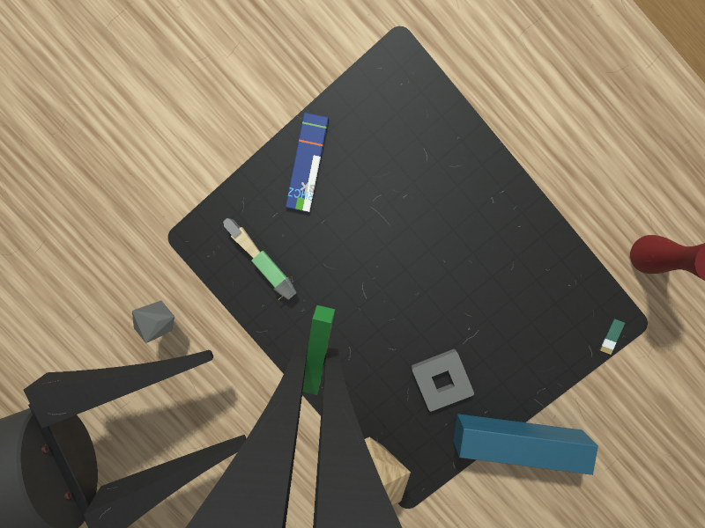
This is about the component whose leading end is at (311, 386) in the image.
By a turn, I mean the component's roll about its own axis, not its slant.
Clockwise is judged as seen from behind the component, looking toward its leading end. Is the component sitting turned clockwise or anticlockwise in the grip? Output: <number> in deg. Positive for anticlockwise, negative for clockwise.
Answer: -9
